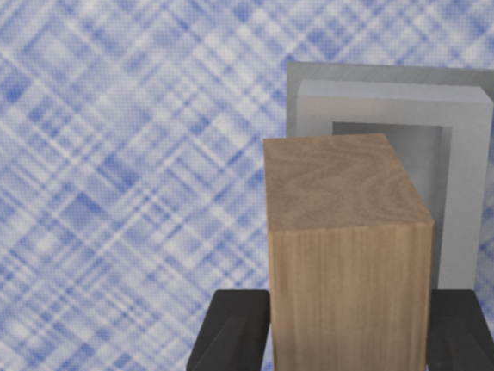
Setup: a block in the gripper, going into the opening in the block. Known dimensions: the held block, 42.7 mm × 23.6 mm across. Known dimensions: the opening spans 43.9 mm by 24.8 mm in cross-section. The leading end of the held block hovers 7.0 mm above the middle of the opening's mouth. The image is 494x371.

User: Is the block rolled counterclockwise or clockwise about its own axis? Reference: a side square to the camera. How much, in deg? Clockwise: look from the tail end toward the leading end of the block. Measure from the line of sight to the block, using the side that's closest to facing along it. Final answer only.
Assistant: 10.9° clockwise

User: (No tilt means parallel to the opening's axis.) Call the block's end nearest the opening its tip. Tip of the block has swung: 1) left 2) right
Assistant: 1

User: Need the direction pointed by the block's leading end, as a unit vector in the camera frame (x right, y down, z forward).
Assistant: [-0.14, -0.33, 0.93]

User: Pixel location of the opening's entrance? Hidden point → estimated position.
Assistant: [386, 221]

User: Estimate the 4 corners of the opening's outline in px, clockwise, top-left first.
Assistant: [332, 121], [452, 126], [435, 312], [326, 308]

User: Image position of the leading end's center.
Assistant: [324, 232]

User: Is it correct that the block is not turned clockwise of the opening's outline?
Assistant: Yes

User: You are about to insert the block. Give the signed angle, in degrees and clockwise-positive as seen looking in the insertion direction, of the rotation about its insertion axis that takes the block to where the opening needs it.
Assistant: +2.3°

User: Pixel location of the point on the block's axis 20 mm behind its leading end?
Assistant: [336, 286]

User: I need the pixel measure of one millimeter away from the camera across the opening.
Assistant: 4.2

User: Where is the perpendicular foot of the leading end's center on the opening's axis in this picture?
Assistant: [388, 235]

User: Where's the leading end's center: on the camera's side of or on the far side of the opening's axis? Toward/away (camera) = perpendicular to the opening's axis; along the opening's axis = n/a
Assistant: Camera's side

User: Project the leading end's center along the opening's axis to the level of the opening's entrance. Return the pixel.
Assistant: [325, 218]

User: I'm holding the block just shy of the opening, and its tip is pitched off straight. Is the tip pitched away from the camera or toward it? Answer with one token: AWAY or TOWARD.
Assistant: TOWARD

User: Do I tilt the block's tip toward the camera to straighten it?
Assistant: No.

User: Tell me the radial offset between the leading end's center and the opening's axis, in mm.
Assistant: 13.1
